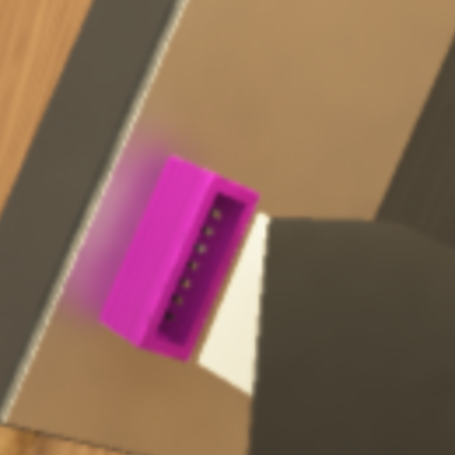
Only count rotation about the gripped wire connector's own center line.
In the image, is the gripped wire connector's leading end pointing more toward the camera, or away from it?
away
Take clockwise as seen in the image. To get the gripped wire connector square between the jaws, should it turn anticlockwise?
yes
